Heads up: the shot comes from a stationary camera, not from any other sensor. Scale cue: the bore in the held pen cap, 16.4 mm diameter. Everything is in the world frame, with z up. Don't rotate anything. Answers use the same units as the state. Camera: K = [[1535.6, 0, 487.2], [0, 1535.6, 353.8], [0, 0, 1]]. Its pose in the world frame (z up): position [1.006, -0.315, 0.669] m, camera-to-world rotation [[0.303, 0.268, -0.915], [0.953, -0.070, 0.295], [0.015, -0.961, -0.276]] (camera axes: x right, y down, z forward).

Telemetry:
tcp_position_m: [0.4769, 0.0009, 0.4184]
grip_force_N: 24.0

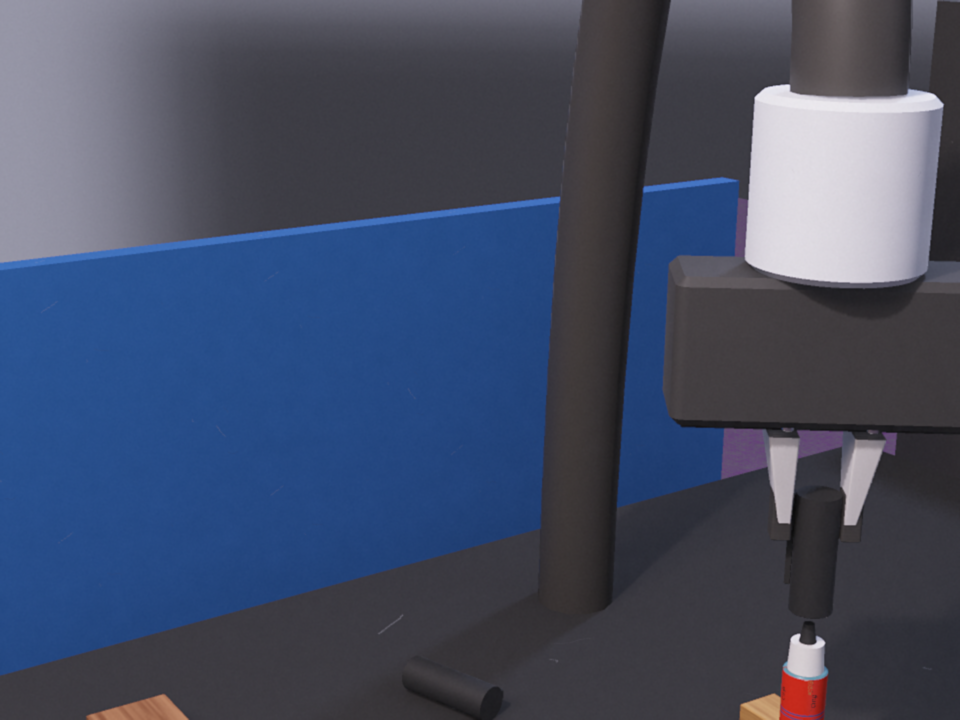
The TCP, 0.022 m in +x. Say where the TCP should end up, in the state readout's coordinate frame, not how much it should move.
[0.4989, 0.0009, 0.4184]
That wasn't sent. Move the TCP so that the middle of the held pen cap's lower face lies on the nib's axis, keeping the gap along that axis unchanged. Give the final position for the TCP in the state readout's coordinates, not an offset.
[0.4769, 0.0009, 0.4184]
